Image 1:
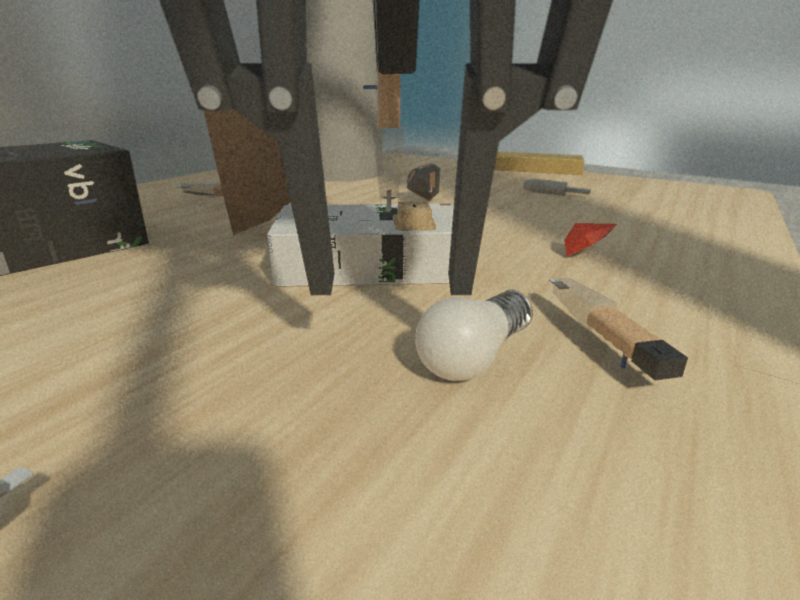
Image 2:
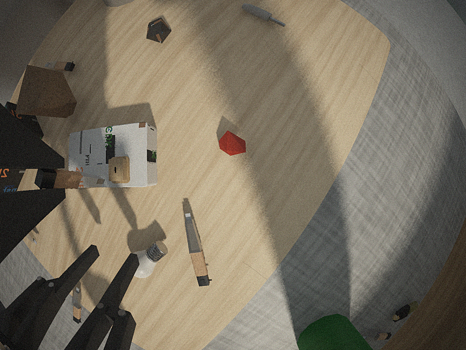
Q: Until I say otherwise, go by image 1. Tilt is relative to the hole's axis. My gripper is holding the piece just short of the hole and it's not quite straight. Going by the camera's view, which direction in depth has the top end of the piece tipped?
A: Away from the camera

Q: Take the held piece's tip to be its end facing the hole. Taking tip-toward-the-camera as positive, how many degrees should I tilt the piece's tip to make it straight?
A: -4 degrees

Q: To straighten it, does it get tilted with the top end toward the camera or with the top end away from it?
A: Top toward

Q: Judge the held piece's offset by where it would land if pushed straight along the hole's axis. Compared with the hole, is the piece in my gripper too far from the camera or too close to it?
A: It's too close to the camera.

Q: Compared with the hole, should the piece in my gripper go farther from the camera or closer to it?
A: It should go farther from the camera.

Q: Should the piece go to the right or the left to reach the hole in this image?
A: The right

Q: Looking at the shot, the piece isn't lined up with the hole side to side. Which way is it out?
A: Left
